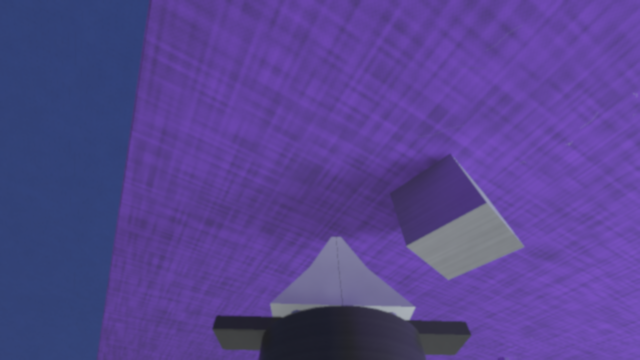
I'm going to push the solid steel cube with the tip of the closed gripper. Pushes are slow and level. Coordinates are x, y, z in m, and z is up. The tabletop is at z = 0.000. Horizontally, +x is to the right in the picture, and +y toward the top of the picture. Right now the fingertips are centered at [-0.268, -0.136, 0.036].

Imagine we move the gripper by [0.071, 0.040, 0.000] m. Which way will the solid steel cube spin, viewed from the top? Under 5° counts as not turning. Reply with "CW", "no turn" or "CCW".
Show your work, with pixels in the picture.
The push goes from [335, 240] to [483, 188].
In the picture, it goes mostly right.
The center of mass is at [449, 216]. Projected to the push's height, it's at [458, 234].
The push's line passes above the center of mass.
Pushing right, above the center of mass, turns it clockwise.
Answer: CW
